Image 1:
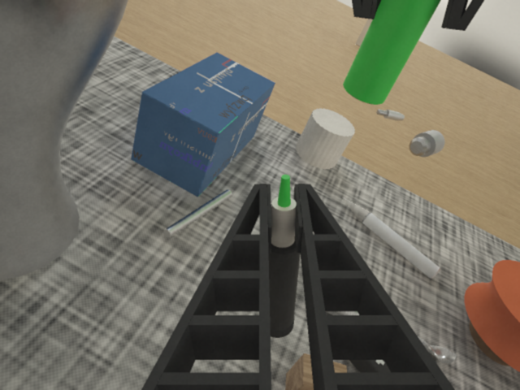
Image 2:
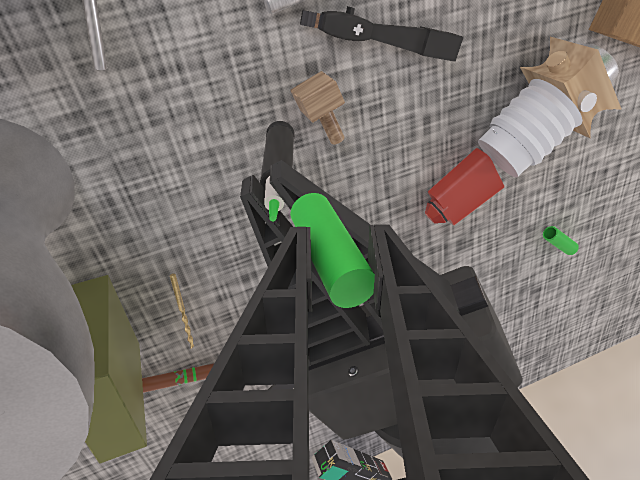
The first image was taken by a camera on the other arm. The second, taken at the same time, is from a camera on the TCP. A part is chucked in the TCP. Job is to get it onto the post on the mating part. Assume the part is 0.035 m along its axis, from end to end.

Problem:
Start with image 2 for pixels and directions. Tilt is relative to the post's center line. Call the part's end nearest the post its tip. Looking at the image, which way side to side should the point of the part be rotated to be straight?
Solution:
Right

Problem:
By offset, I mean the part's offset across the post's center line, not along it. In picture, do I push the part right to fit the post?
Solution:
No

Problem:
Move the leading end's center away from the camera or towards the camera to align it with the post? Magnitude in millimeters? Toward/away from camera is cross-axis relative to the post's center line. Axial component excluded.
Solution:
Away, 18.8 mm

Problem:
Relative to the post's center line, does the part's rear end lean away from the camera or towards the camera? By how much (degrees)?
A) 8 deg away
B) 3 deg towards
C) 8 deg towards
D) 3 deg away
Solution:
B

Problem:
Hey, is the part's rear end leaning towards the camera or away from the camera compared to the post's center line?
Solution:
Towards
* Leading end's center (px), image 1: [363, 92]
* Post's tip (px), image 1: [285, 176]
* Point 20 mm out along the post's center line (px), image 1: [289, 108]
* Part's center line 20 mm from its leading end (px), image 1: [401, 17]
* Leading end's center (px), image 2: [310, 210]
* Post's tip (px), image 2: [272, 218]
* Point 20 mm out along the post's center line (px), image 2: [269, 256]
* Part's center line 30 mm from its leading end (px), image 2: [346, 275]
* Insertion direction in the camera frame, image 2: [-0.03, -0.62, 0.79]
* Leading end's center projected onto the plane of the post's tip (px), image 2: [309, 173]
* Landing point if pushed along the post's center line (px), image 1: [351, 160]
